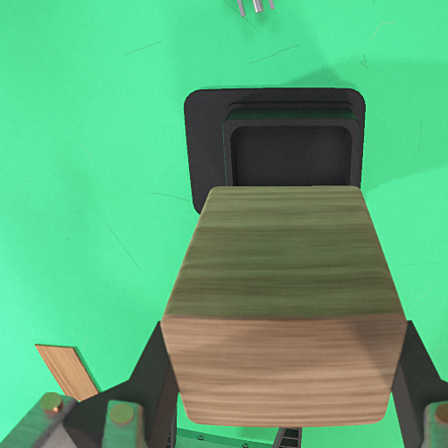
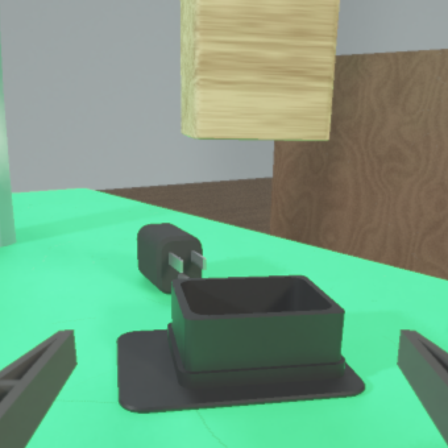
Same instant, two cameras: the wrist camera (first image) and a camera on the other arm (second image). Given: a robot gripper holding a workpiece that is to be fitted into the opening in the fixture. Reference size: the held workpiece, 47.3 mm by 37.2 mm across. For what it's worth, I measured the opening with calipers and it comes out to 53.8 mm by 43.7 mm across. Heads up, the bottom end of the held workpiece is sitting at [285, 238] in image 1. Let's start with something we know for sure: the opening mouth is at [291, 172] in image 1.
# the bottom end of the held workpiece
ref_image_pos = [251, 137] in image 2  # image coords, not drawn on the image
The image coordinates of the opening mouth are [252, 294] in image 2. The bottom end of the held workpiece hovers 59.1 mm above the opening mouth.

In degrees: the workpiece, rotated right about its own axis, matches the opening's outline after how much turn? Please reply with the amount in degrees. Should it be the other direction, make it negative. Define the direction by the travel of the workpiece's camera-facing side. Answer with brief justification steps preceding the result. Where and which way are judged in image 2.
Across its leading end, its midline runs from [187, 136] to [312, 138]
Matched to the opening, that would run from [187, 136] to [312, 138]
So it's rolled about 0°
Final answer: 0
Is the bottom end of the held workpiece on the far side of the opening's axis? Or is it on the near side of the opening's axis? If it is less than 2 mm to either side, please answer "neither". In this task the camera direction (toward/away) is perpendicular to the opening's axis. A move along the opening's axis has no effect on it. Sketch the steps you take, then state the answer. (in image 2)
Image 2: leading end at [251, 137], opening at [252, 294]
Image 1: leading end at [285, 238], opening at [291, 172]
Let g be the gap along the axis, d the offset away from image 2's camera, and s the offset to the right in image 2
s ≈ -2.6 mm
In image 2 it looks 56.5 mm out along the axis: 0.95 g + 0.31 d = 56.5
In image 1 it looks 21.2 mm out along the axis: 0.38 g - 0.89 d + 0.24 s = 21.2
Solving: g = 59.2 mm, d = 0.8 mm
Final answer: neither
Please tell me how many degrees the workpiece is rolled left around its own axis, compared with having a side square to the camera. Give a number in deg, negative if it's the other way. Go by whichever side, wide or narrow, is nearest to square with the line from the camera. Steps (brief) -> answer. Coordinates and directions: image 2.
Across its leading end, its midline runs from [187, 136] to [312, 138]
Square to the camera, that would run from [187, 135] to [315, 139]
So it's rolled about 13° right
Final answer: -13
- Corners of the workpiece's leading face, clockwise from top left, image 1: [209, 187], [360, 186], [352, 281], [219, 281]
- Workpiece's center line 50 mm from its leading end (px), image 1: [284, 353]
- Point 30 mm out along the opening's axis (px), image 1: [292, 201]
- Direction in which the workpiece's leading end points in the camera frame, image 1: [-0.01, -0.41, 0.91]
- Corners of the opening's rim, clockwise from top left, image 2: [178, 280], [300, 276], [337, 309], [192, 316]
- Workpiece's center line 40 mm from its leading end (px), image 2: [255, 13]
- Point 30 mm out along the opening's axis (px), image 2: [255, 218]
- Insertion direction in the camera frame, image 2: [-0.03, 0.94, 0.34]
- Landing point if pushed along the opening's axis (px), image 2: [246, 293]
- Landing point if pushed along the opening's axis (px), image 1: [286, 169]
